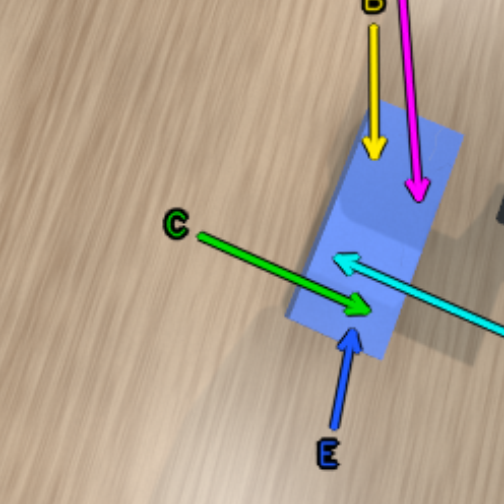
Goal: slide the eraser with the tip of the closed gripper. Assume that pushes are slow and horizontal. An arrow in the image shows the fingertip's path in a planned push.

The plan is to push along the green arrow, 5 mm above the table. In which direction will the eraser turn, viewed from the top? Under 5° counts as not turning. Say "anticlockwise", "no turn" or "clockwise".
anticlockwise

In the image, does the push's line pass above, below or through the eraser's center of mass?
Below it

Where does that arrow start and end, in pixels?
From (200, 236) to (366, 310)
